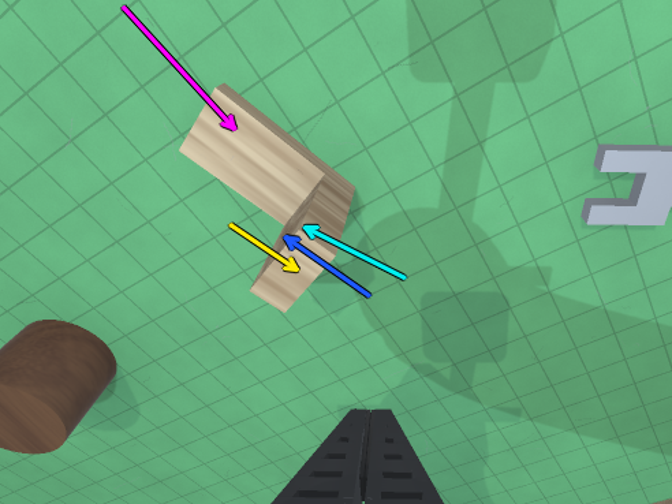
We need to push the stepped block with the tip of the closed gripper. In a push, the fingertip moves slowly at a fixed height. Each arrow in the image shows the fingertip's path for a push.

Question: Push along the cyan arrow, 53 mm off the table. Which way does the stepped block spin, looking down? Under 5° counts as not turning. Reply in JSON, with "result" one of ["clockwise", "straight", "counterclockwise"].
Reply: {"result": "counterclockwise"}
